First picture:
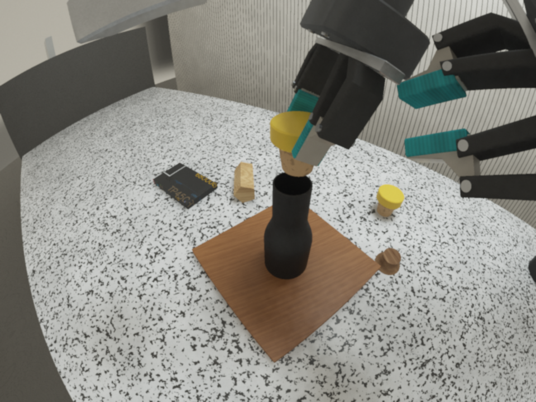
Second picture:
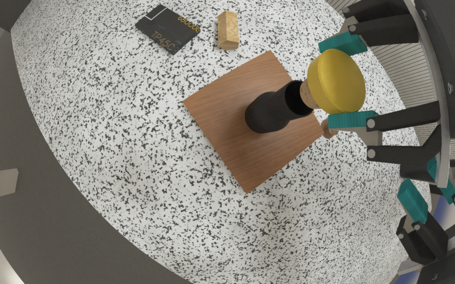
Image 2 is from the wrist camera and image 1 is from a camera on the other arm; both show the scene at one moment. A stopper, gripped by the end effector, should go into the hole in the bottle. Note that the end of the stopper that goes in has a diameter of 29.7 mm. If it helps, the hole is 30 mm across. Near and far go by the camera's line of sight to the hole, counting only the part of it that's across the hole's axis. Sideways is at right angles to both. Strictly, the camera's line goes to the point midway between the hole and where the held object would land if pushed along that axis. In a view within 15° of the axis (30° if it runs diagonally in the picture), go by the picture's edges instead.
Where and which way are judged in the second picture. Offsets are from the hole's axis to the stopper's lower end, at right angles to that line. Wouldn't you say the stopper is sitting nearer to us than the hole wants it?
No

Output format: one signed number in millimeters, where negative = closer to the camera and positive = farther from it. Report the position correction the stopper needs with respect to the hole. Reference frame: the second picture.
-2.5
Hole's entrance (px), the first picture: (292, 183)
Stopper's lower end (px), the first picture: (297, 167)
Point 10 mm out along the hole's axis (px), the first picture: (293, 173)
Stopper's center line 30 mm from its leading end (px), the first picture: (299, 132)
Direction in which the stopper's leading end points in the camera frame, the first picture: [0.01, 0.73, 0.69]
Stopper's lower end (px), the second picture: (312, 93)
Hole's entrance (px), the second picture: (300, 97)
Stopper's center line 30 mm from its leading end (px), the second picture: (337, 82)
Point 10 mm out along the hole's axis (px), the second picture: (306, 95)
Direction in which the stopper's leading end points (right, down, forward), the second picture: [-0.10, 0.00, 0.99]
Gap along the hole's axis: 15.6 mm
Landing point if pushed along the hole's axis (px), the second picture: (303, 98)
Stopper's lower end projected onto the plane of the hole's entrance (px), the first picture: (296, 182)

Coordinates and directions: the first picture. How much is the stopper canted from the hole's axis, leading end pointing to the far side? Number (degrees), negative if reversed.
0
